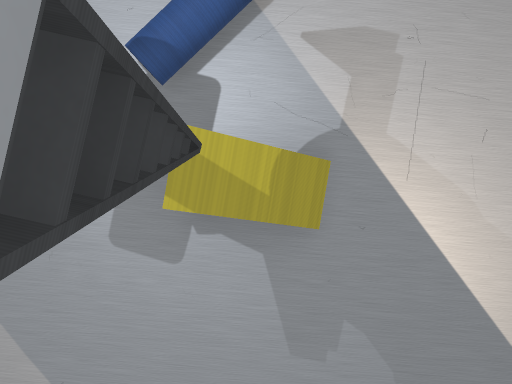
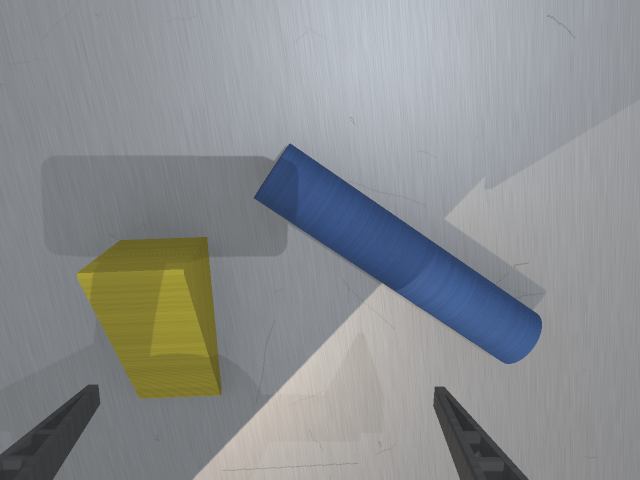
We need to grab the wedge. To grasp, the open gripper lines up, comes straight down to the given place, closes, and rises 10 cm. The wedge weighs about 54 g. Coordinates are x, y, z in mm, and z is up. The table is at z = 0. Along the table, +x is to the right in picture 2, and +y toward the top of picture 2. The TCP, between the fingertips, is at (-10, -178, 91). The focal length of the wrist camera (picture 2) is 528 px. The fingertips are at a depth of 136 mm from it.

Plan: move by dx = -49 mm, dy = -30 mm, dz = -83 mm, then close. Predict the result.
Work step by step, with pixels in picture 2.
Open fingertips: (65, 350) and (270, 352)
Their height above the table: 8 mm
Way in: clear.
The fingers overlap it by 11 mm from their tips.
Width at the pads: 35 mm
Once gripped, the pads press on it head-on.
Weight: about 54 g
Center of mass: (161, 309), 22 mm horizontally from the middle of where it's gripped
The pads can hold that.
Answer: It's held firmly, and lifts cleanly.

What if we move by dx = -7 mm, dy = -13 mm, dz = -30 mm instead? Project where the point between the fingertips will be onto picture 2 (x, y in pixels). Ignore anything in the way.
(255, 379)

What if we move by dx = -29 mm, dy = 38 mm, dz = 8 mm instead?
(129, 263)
